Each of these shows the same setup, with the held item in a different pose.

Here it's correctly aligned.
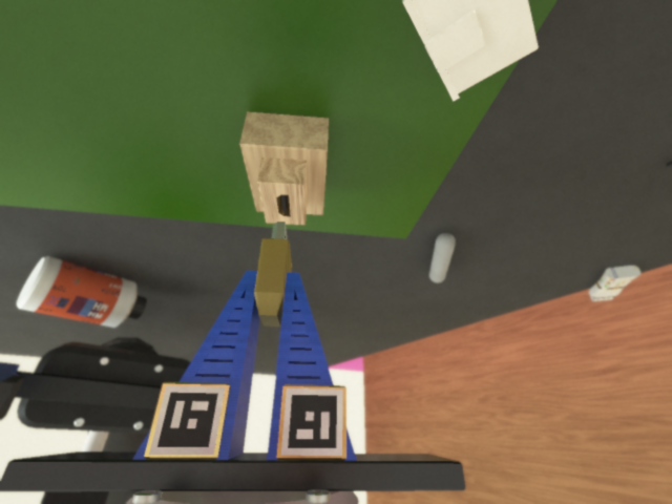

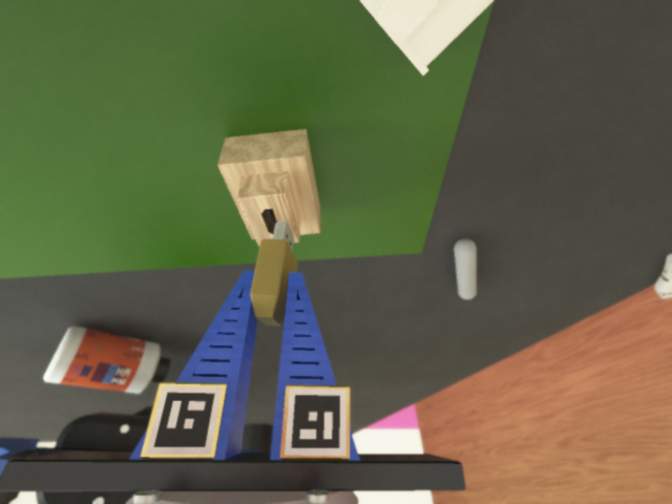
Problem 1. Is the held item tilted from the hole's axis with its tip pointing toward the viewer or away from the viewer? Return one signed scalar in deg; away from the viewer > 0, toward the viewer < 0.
-14.5

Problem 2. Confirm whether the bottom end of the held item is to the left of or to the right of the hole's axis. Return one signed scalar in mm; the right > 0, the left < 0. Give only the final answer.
5

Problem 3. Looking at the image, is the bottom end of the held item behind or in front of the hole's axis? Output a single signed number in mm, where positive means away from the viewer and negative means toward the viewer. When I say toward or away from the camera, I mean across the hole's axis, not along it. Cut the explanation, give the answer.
0

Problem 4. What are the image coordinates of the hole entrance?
[271, 222]

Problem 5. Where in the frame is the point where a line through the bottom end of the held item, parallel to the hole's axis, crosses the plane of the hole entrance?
[285, 224]

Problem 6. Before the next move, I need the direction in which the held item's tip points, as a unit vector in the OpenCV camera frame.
[0.08, -0.90, 0.42]

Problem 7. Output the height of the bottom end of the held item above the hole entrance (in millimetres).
3

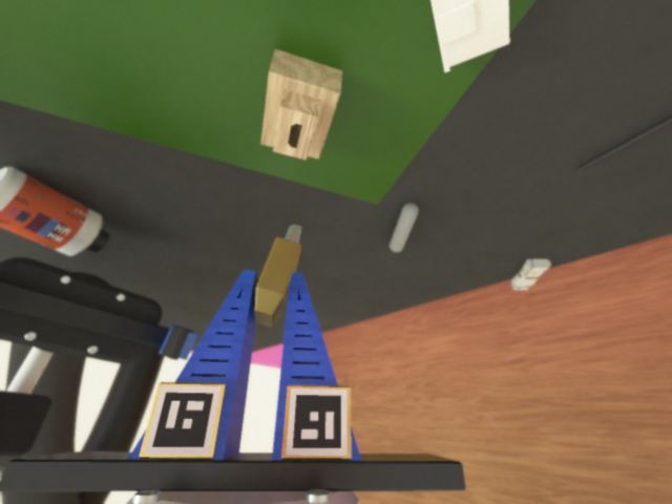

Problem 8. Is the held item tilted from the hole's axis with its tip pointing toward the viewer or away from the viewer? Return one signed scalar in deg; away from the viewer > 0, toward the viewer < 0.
1.3

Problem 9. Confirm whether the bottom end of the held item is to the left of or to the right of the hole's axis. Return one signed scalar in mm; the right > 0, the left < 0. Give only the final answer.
6

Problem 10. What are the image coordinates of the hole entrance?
[294, 136]

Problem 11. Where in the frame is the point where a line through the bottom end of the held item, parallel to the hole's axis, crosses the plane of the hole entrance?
[308, 138]

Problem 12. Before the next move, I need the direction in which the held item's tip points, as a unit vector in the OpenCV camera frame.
[0.21, -0.82, 0.53]

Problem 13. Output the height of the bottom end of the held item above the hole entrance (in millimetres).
54

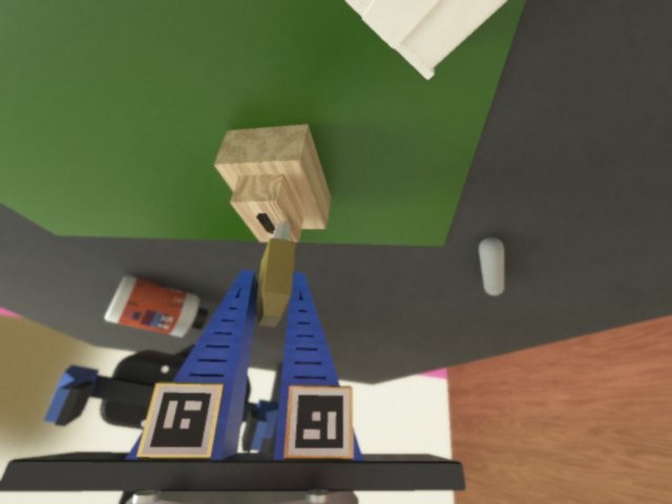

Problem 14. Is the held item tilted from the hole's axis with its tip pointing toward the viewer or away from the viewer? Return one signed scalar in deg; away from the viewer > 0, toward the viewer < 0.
1.8

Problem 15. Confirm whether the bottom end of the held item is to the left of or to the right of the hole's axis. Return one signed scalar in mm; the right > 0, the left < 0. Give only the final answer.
5

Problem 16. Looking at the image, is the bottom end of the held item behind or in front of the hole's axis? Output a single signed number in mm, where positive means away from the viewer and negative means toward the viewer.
2

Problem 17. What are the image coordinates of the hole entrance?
[267, 224]

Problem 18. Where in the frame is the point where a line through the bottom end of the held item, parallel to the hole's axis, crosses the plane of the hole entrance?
[280, 230]

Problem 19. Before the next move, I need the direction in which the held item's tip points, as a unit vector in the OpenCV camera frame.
[0.01, -0.88, 0.48]

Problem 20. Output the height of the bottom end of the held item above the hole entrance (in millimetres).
1

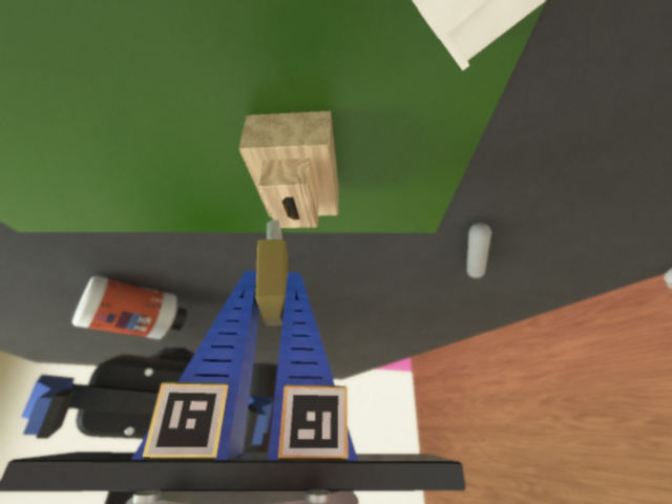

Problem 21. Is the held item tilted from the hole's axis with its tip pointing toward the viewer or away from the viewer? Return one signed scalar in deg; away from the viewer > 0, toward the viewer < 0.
-4.2

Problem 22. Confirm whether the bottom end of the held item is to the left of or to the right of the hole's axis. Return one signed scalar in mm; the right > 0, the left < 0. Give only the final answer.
-5

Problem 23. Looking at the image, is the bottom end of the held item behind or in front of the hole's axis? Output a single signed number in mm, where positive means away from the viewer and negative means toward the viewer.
4

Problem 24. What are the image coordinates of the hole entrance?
[290, 209]

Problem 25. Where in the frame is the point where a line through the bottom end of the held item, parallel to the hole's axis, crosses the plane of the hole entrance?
[276, 212]

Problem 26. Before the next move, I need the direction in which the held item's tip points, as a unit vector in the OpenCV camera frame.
[-0.07, -0.91, 0.40]

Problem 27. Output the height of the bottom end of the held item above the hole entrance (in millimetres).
7

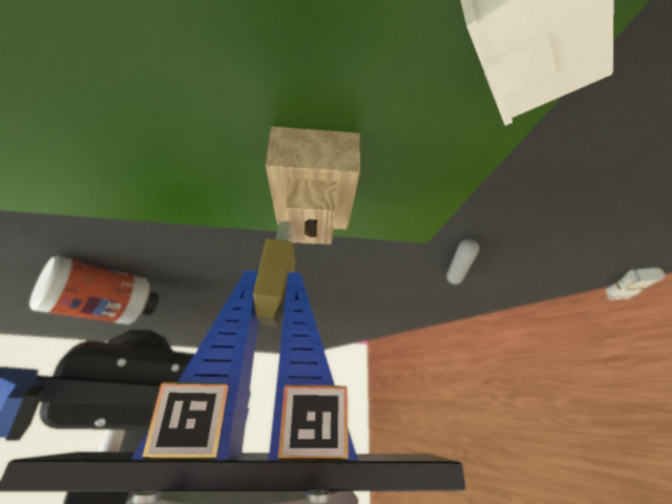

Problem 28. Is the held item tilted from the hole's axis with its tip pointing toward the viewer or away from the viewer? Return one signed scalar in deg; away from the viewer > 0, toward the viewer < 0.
0.0

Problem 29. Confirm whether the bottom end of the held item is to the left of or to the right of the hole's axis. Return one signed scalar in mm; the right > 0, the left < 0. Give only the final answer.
-9

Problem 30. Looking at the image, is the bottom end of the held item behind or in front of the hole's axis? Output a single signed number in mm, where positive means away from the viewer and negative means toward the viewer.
2

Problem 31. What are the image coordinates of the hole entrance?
[310, 228]

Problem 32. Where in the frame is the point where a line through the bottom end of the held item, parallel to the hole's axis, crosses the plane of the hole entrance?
[286, 228]

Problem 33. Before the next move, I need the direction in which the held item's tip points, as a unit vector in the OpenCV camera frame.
[0.11, -0.90, 0.42]

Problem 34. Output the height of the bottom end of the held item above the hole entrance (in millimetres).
0

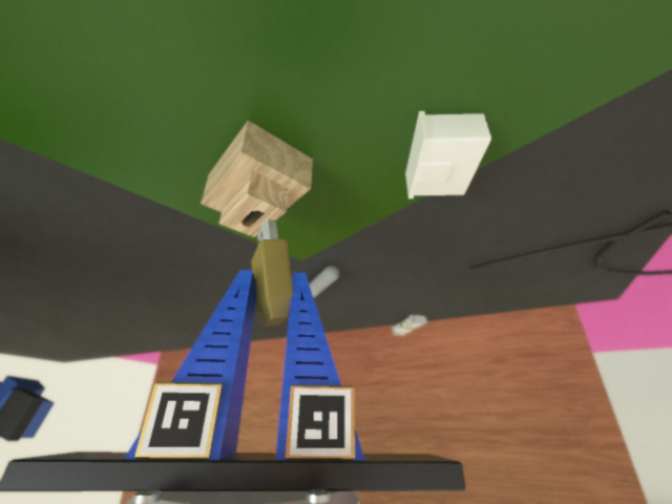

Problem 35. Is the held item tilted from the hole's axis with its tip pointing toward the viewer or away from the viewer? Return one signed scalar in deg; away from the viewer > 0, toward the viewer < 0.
-5.0

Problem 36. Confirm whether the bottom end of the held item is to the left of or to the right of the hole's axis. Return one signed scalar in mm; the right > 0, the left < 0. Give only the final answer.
6

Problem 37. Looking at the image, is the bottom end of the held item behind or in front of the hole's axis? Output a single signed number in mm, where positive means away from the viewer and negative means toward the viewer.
-13

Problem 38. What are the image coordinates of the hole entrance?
[251, 218]

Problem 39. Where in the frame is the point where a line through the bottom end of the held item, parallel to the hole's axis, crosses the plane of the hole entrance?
[269, 202]

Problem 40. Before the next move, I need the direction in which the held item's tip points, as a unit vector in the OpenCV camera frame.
[-0.18, -0.92, 0.34]

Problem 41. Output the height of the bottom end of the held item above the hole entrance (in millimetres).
12

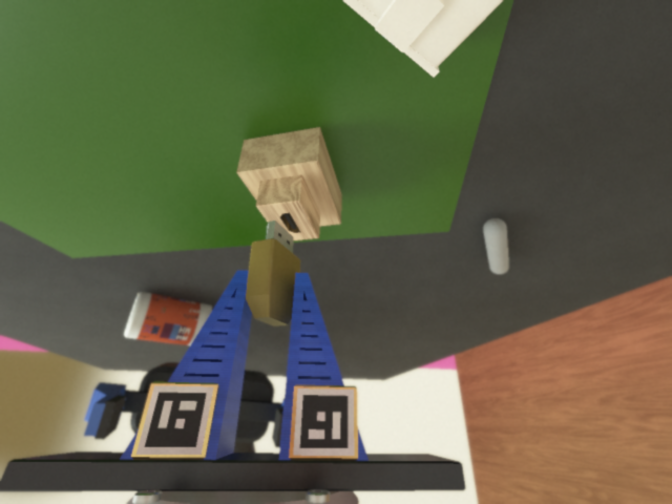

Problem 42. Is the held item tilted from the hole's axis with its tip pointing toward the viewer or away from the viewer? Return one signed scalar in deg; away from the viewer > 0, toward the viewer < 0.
-3.3

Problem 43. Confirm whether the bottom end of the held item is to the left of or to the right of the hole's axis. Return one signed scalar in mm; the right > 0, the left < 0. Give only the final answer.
-4

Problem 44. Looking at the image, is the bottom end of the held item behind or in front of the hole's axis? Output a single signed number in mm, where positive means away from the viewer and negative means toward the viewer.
-4

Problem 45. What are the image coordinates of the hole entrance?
[290, 223]

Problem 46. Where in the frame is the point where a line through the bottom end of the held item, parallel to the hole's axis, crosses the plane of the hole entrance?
[281, 216]

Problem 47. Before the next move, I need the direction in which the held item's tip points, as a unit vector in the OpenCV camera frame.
[0.00, -0.90, 0.43]

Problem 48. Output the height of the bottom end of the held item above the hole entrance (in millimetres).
6
